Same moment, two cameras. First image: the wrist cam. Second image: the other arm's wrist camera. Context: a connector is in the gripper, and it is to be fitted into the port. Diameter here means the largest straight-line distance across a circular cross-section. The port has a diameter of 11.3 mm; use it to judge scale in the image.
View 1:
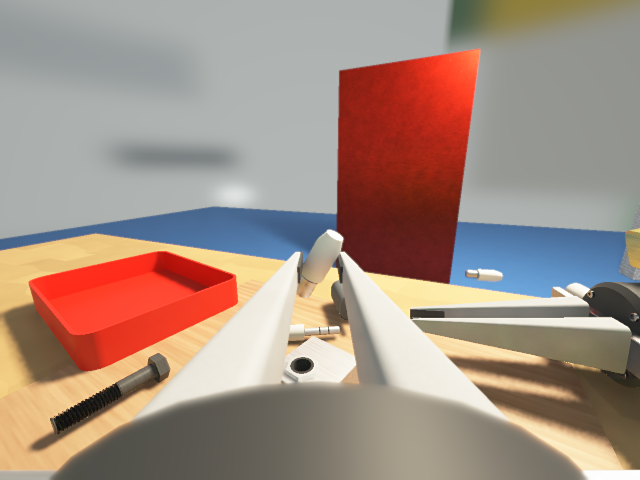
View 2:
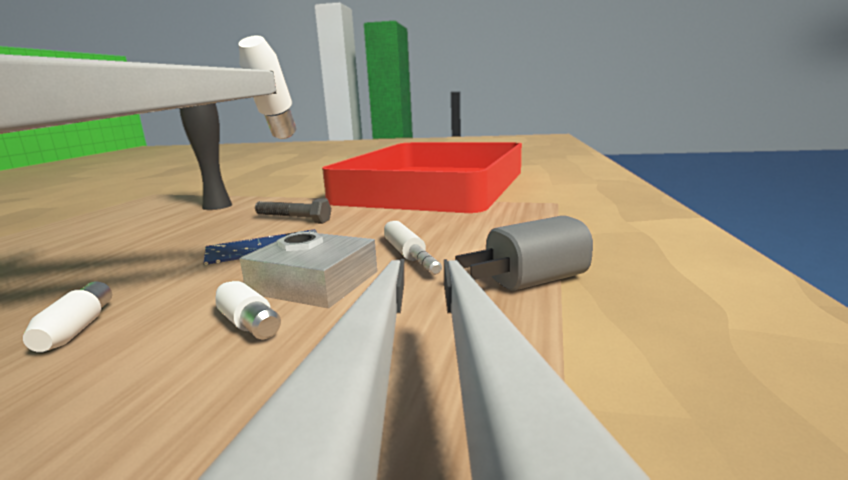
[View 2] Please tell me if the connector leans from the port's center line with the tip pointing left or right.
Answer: right
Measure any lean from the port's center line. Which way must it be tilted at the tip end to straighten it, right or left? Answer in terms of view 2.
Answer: left
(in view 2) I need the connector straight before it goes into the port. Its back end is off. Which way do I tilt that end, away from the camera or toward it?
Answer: Away from the camera.
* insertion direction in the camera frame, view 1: [0.00, 0.97, 0.25]
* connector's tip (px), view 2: (285, 133)
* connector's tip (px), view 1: (300, 293)
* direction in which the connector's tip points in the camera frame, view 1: [-0.46, 0.80, 0.38]
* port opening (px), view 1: (302, 365)
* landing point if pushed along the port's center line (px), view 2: (299, 238)
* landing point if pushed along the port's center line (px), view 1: (302, 365)
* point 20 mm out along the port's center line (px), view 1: (301, 336)
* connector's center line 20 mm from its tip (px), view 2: (270, 92)
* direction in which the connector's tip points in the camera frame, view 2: [0.08, 0.67, 0.74]
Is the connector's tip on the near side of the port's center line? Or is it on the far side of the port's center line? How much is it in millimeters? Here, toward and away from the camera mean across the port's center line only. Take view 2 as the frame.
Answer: 0 mm
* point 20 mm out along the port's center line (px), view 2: (294, 197)
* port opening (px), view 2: (300, 238)
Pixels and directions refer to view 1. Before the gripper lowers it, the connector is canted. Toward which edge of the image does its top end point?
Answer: Right
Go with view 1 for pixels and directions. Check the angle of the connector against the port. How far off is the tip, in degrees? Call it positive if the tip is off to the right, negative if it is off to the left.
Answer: -26°
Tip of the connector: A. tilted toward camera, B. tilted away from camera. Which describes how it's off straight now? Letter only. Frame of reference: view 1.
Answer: B
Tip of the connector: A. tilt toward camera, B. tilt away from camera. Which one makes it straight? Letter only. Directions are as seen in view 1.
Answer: A
